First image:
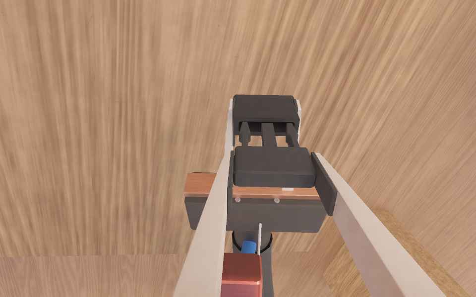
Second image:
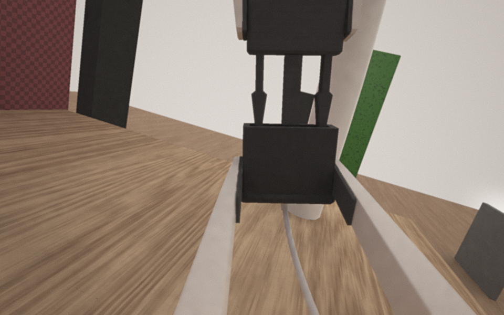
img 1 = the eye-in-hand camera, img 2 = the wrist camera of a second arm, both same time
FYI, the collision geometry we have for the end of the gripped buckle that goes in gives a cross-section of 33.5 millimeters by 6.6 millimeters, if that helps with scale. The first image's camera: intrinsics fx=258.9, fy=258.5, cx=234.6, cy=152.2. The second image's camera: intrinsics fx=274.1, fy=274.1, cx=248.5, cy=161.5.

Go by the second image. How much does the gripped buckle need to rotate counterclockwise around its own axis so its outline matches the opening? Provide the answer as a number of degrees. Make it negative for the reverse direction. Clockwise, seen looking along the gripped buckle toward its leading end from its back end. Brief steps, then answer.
Across its leading end, its midline runs from (254, 124) to (324, 125)
Matched to the opening, that would run from (254, 124) to (324, 125)
So it's rolled about 0°
=> 0
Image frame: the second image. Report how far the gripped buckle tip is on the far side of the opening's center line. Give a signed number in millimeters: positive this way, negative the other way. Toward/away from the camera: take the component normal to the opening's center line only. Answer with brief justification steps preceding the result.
The second image: leading end at (289, 125), opening at (289, 125)
The first image: leading end at (266, 127), opening at (266, 127)
Let g be the gap along the axis, d the offset away from the second image's camera, and s the offset to the right in the second image
s ≈ 0.2 mm
In the second image it looks 0.2 mm out along the axis: 0.99 g + 0.14 d = 0.2
In the first image it looks 0.1 mm out along the axis: 0.49 g - 0.82 d + 0.29 s = 0.1
Solving: g = 0.2 mm, d = 0.1 mm
=> 0.1
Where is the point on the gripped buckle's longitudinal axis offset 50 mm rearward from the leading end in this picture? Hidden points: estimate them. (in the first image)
(274, 180)
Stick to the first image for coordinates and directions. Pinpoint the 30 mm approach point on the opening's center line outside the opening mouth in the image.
(270, 155)
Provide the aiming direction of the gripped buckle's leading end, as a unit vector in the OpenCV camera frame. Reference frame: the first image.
[0.03, -0.56, 0.83]
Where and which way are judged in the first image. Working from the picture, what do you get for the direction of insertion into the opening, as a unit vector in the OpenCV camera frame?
[0.03, -0.57, 0.82]
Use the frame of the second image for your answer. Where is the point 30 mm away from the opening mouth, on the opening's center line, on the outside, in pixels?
(293, 50)
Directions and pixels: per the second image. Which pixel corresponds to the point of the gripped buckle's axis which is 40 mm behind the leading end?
(294, 22)
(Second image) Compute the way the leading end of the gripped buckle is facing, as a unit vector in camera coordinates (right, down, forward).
[-0.01, 0.96, 0.26]
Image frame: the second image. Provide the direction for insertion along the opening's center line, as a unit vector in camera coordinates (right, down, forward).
[-0.02, 0.96, 0.27]
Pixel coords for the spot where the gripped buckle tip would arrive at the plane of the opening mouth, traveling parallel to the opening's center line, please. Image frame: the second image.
(289, 125)
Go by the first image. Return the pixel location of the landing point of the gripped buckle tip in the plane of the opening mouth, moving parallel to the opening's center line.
(266, 127)
